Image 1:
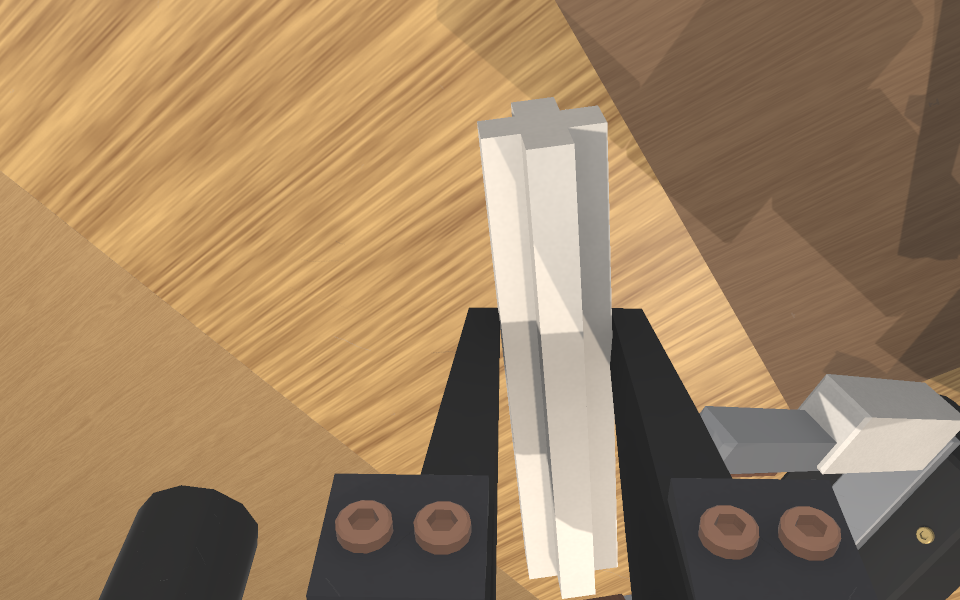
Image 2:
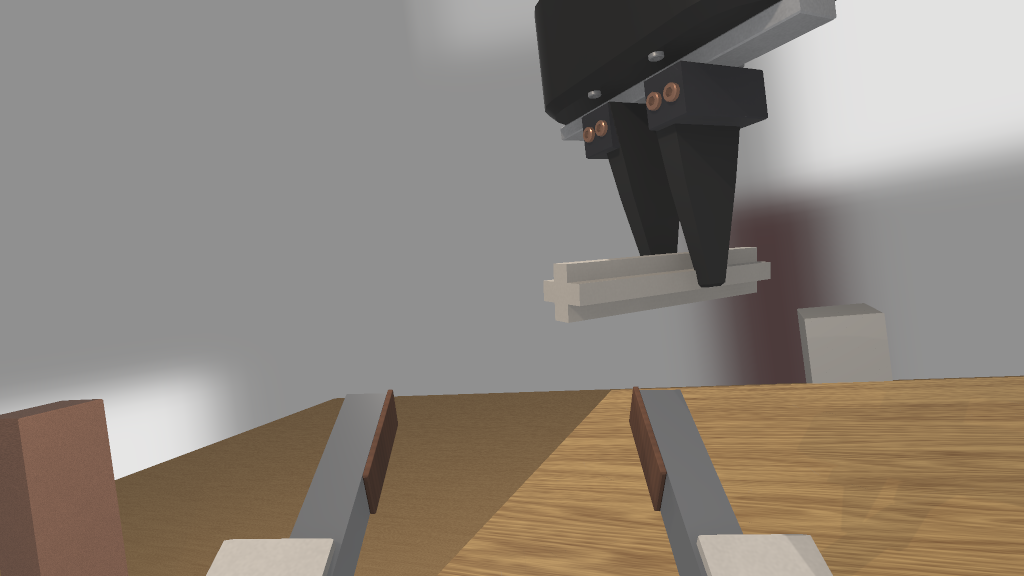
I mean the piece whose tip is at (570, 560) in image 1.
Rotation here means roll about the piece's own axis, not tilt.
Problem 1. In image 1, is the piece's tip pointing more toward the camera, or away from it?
away
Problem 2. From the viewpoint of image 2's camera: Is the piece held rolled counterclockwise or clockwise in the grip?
clockwise
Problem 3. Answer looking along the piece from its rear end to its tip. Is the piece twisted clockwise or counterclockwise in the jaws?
counterclockwise
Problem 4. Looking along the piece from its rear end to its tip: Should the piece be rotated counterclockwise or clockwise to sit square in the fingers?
clockwise
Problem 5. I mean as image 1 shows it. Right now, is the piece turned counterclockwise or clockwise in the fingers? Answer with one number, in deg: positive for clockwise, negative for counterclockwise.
-6.7
